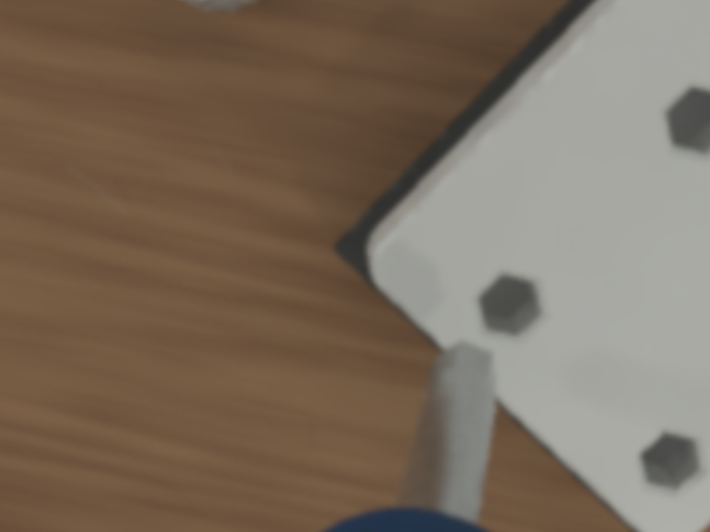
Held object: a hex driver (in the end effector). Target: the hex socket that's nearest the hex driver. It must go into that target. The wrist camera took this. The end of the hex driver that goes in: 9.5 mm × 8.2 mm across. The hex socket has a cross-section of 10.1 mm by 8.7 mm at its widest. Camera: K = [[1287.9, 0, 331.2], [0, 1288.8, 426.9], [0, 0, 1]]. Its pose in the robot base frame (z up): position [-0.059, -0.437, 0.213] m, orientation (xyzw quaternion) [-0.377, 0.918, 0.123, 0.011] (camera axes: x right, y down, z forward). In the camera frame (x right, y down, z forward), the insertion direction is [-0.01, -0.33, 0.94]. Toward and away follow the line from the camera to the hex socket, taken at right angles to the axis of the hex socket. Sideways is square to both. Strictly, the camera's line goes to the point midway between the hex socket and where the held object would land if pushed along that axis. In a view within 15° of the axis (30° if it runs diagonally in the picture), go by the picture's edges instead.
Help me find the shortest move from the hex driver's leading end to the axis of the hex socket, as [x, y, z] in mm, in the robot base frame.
[-1.8, -9.6, -0.3]
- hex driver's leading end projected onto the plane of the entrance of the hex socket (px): (456, 344)
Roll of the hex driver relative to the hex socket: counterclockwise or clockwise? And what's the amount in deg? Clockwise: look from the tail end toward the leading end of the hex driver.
clockwise, 5.9°
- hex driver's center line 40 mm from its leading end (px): (436, 511)
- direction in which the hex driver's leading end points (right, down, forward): [0.17, -0.44, 0.88]
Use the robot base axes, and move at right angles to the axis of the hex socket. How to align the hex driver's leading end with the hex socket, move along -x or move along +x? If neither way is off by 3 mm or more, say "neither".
neither
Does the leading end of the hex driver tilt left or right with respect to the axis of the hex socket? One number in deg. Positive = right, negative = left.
+12.7
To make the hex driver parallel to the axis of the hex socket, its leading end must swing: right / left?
left
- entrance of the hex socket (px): (511, 307)
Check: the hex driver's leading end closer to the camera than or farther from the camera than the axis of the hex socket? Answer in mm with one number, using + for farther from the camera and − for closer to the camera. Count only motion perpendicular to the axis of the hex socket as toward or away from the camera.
+2
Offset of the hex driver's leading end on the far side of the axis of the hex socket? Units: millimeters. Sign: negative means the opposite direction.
+2
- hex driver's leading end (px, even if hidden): (465, 369)
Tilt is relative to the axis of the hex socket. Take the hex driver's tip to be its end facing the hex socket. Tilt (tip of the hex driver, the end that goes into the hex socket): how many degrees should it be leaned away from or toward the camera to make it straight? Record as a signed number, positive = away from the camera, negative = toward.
1.5°
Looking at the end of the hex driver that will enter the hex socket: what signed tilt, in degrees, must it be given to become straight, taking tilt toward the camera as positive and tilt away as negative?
-1.5°
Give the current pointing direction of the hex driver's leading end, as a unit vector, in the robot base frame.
[0.12, -0.22, -0.97]
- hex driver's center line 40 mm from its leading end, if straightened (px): (505, 474)
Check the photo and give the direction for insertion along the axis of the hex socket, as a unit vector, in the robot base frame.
[0.17, 0.00, -0.99]
